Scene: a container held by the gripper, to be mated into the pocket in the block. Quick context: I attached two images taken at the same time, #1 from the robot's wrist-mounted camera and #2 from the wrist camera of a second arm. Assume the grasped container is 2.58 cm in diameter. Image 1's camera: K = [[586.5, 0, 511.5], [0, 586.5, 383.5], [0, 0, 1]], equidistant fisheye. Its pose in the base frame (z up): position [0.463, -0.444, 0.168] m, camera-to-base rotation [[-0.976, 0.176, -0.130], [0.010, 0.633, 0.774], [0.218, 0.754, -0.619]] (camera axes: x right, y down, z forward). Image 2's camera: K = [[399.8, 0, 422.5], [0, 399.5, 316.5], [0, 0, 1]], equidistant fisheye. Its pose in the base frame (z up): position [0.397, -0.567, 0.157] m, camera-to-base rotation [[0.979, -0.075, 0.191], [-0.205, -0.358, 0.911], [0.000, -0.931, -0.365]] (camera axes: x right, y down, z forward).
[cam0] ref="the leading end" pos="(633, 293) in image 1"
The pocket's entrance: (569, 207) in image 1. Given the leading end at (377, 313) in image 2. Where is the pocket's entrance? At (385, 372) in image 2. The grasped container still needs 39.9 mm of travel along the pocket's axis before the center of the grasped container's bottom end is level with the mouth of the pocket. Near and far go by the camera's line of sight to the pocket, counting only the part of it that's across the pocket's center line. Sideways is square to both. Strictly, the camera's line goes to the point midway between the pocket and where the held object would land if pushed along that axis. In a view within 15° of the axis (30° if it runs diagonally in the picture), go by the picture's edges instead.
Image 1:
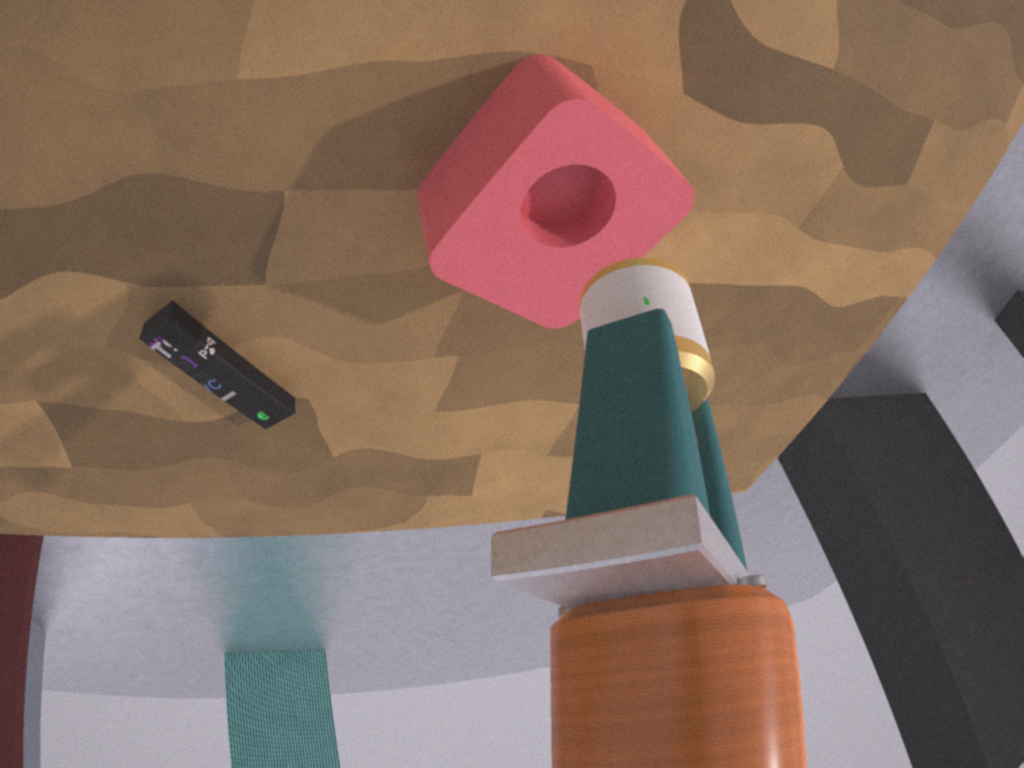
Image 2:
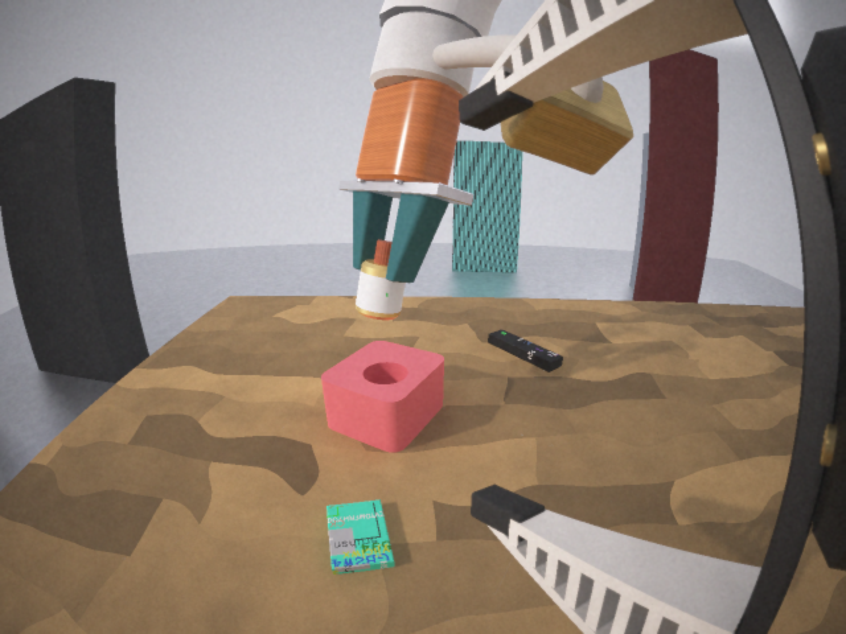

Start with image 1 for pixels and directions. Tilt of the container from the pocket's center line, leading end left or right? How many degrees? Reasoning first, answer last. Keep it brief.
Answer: Leading end at (633, 293)
10 mm back along its center line: (640, 325)
If it were straight, that would be at (649, 322)
The difference has a component of 9.2 px left
At about 4.5 px/mm, that's 9.2 / 4.5 = 2.0 mm
Its rear end leans asin(2.0 / 10) = 12° that way, so its leading end points right
Answer: Right, 12 degrees
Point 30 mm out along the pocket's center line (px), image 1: (604, 274)
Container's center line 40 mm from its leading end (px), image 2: (388, 244)
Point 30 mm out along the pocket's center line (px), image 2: (383, 328)
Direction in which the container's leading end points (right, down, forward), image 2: [-0.18, 0.95, 0.26]
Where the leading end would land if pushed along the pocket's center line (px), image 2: (380, 374)
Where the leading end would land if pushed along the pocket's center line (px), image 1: (581, 200)
